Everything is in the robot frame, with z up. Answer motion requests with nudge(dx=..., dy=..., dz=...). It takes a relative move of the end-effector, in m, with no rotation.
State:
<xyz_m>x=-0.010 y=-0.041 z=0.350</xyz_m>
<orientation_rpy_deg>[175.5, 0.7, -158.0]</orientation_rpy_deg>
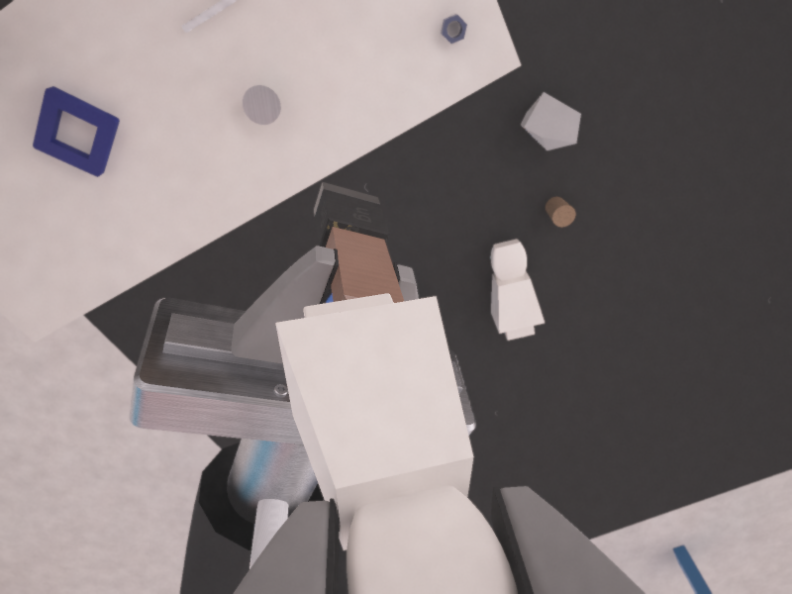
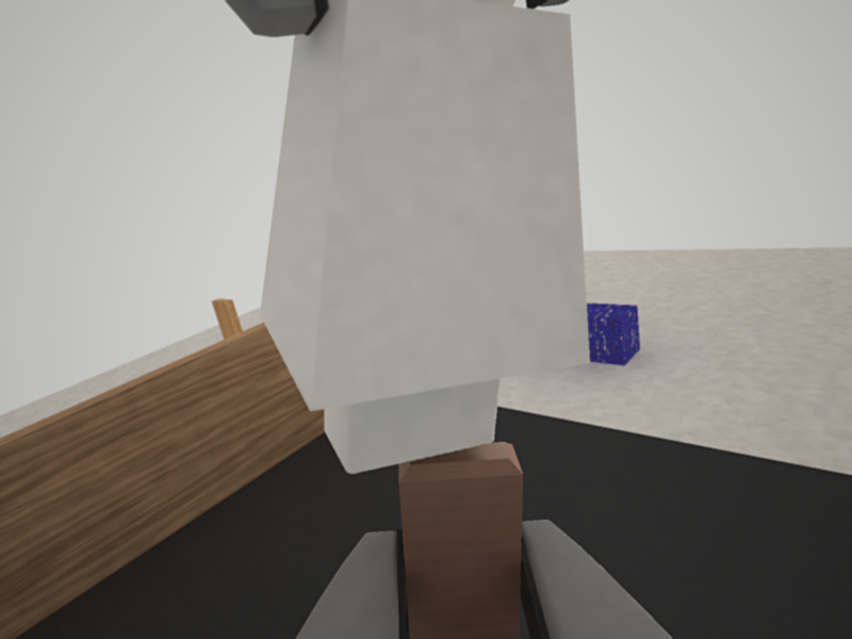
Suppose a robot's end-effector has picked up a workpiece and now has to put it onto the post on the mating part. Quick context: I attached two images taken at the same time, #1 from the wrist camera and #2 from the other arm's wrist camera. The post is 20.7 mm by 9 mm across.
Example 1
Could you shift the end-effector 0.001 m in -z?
nudge(dx=0.000, dy=0.000, dz=-0.001)
